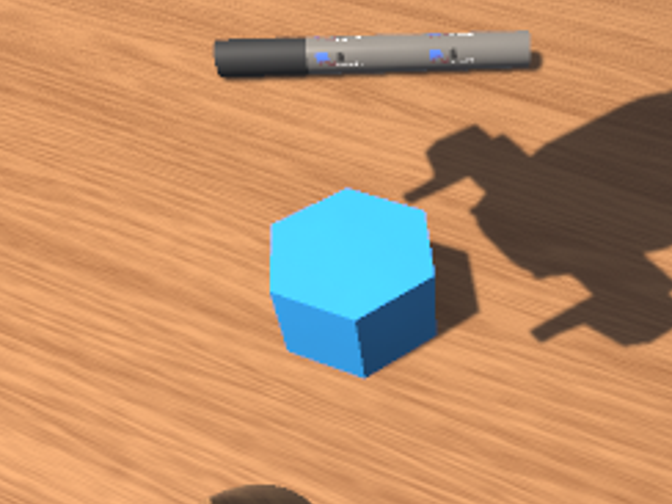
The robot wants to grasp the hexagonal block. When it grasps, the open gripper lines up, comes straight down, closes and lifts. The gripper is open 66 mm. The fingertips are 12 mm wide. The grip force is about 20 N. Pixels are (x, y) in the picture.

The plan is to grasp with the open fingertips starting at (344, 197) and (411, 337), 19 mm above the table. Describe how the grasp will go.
It's held firmly, and lifts cleanly.
